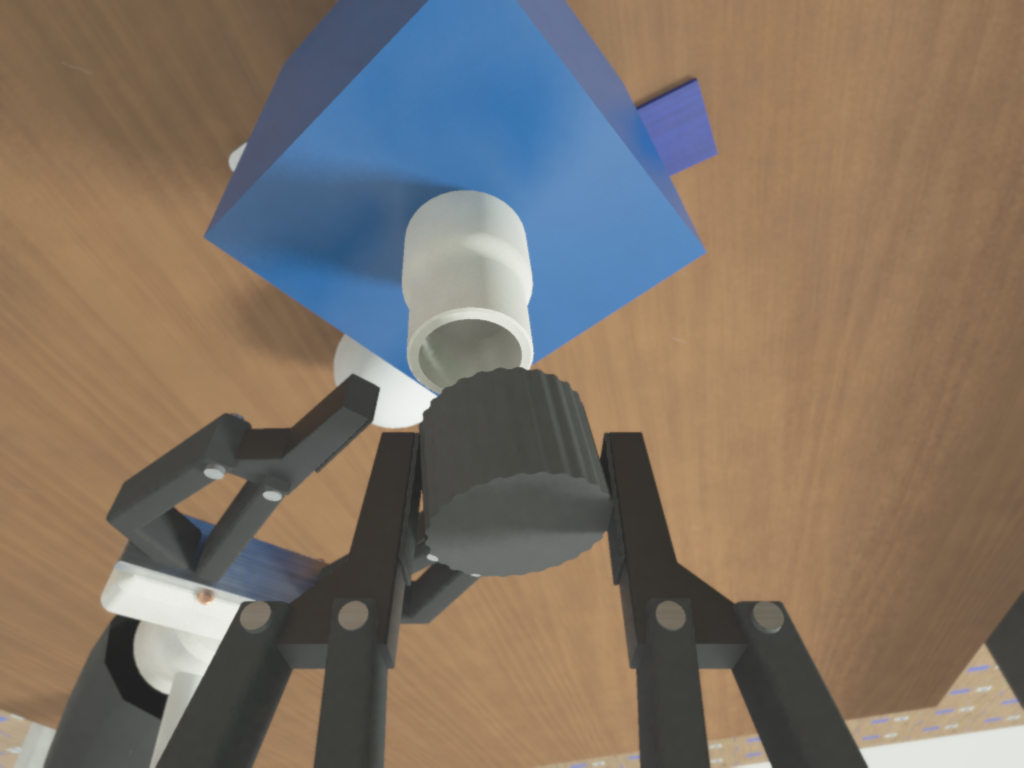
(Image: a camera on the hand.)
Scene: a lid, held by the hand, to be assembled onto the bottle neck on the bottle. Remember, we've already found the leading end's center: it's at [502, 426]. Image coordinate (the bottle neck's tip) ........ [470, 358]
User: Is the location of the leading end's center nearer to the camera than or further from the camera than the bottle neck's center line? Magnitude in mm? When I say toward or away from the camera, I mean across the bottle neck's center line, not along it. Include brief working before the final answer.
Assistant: Leading end at [502, 426], bottle neck at [470, 358]
Gap along the axis ≈ 13.8 mm
Pushed straight on, it lands at [498, 380]
Its miss has a component of 23.4 px further from the camera
Scale that way ≈ 3.2 px/mm
Offset = 23.4 / 3.2 = 7.3 mm
=> 7.3 mm further
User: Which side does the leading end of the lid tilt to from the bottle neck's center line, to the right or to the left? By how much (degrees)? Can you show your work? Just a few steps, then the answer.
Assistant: Leading end at [502, 426]
20 mm back along its center line: [516, 506]
If it were straight, that would be at [509, 507]
The difference has a component of 7.7 px to the right
At about 5.27 px/mm, that's 7.7 / 5.27 = 1.5 mm
Its back end leans asin(1.5 / 20) = 4° that way, so its leading end points to the left
=> 4° left
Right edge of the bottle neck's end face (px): [530, 354]
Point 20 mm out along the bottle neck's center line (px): [473, 428]
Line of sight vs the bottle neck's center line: 44°
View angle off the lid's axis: 50°
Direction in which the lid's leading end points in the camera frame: [-0.15, -0.71, 0.69]
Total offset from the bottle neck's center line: 9.4 mm
